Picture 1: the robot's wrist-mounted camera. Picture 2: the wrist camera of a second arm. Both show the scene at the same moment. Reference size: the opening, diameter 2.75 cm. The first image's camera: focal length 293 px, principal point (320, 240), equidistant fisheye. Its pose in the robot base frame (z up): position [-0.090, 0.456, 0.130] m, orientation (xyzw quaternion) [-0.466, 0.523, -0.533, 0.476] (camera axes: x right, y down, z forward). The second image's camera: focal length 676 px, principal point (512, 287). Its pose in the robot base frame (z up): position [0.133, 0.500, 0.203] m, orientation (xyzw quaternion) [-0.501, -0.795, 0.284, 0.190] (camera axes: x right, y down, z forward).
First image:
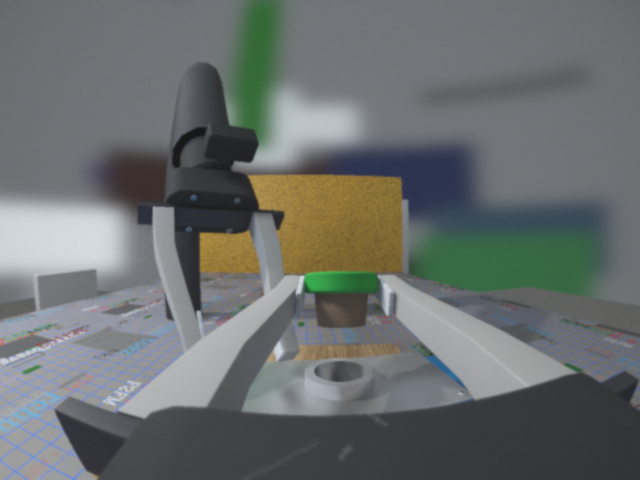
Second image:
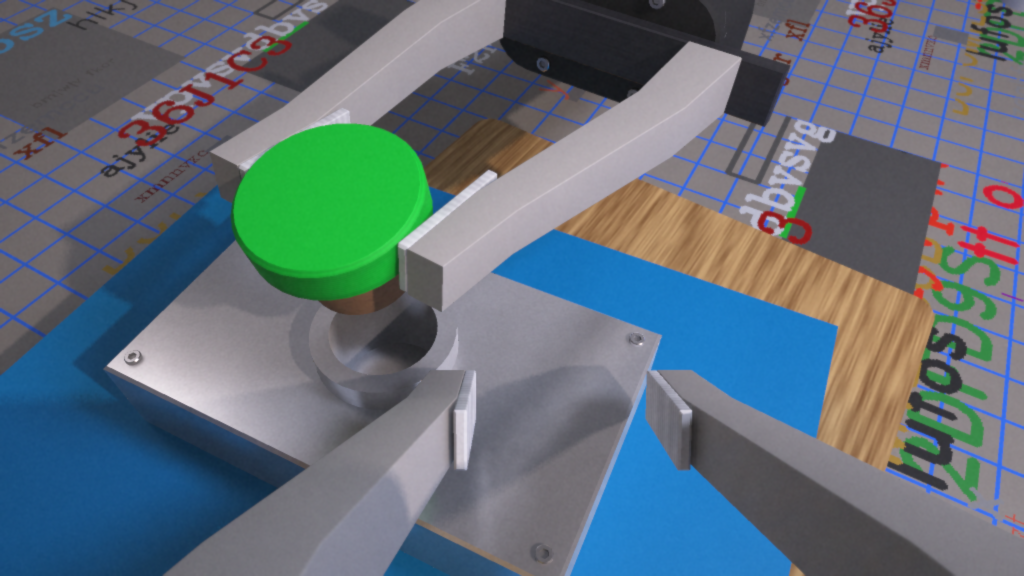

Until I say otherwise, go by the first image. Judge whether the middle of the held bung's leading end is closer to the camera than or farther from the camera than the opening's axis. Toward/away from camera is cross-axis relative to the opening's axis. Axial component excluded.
Farther
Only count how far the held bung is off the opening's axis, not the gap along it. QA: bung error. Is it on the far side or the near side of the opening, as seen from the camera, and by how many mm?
Far side, 2 mm
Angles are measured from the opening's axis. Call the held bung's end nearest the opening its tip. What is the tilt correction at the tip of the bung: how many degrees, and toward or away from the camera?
10° away from the camera
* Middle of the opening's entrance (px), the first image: (340, 370)
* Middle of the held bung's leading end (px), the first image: (341, 325)
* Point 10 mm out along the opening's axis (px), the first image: (340, 353)
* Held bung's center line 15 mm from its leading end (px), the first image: (341, 296)
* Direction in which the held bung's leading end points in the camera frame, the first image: [0.00, 0.98, -0.19]
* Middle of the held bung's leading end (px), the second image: (363, 267)
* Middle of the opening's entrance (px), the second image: (383, 329)
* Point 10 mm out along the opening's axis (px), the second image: (378, 304)
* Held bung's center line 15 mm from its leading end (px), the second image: (344, 227)
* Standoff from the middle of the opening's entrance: 25 mm
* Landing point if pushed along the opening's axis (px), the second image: (378, 332)
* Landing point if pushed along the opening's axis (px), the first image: (340, 369)
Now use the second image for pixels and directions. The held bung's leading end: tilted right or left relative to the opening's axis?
Right
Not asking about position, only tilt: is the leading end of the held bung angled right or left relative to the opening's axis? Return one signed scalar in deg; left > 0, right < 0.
-7
